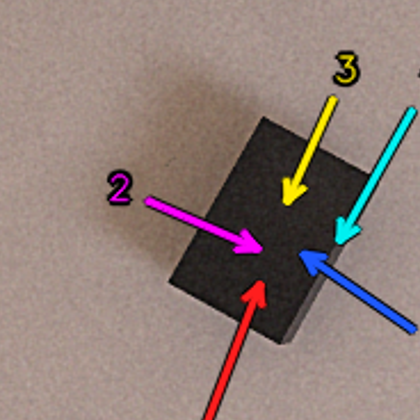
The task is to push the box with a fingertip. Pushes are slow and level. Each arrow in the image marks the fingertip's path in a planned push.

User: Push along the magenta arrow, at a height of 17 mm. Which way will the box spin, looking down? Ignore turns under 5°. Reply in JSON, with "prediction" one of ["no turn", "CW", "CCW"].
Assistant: {"prediction": "CCW"}
